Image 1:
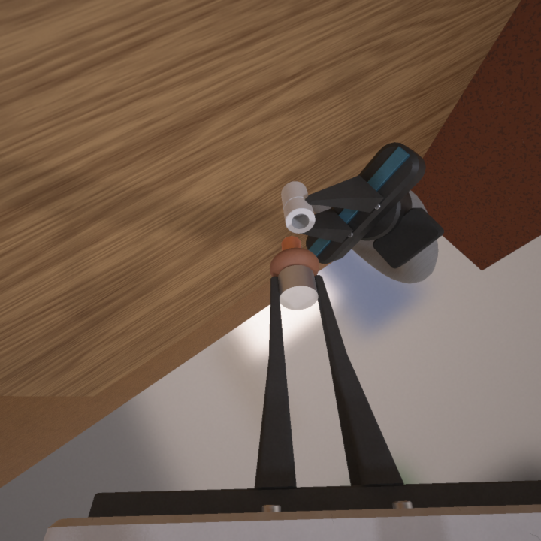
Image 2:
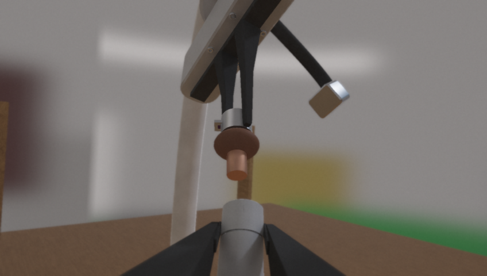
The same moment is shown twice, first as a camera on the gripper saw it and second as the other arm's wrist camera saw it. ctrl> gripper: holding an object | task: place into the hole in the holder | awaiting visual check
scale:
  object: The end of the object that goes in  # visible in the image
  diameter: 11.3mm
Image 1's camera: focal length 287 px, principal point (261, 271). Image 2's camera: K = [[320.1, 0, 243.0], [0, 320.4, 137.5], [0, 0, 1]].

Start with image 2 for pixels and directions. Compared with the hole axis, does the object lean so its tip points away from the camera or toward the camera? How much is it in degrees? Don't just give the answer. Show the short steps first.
Tip at (236, 175)
30 mm back along its center line: (236, 132)
If it were straight, that would be at (239, 133)
The difference has a component of 1.0 px toward the camera
At about 1.1 px/mm, that's 1.0 / 1.1 = 0.9 mm
Its rear end leans asin(0.9 / 30) = 2° that way, so its tip points away from the camera
=> 2 deg away

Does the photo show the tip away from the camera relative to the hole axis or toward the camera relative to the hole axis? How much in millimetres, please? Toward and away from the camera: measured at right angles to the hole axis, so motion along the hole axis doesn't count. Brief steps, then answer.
Image 2: tip at (236, 175), hole at (243, 208)
Image 1: tip at (291, 243), hole at (300, 221)
Let g be the gap along the axis, d the offset away from image 2's camera, and s the offset to the right in image 2
s ≈ -3.9 mm
In image 2 it looks 17.2 mm out along the axis: 0.88 g - 0.47 d - 0.01 s = 17.2
In image 1 it looks -8.0 mm across the axis (right is positive): -0.7 d + 0.71 s = -8.0
Solving: g = 23.5 mm, d = 7.5 mm
=> 7.5 mm away

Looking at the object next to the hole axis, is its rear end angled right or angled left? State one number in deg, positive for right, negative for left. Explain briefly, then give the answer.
Tip at (236, 175)
30 mm back along its center line: (236, 132)
If it were straight, that would be at (239, 133)
The difference has a component of 2.9 px left
At about 1.68 px/mm, that's 2.9 / 1.68 = 1.7 mm
Its rear end leans asin(1.7 / 30) = 3° that way, so its tip points right
=> -3

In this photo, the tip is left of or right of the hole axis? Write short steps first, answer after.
Tip at (236, 175), hole at (243, 208)
Gap along the axis ≈ 23.3 mm
Pushed straight in, it lands at (234, 215)
Its miss has a component of 8.1 px left
Scale that way ≈ 2.08 px/mm
Offset = 8.1 / 2.08 = 3.9 mm
=> Left
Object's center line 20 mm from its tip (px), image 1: (294, 267)
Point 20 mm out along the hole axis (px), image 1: (304, 240)
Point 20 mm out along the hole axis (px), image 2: (244, 173)
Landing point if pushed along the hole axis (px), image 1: (287, 221)

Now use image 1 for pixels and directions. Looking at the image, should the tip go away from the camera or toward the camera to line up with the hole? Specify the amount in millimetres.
2.2 mm away

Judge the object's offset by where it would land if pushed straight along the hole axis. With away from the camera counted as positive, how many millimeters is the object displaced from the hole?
-2.2 mm
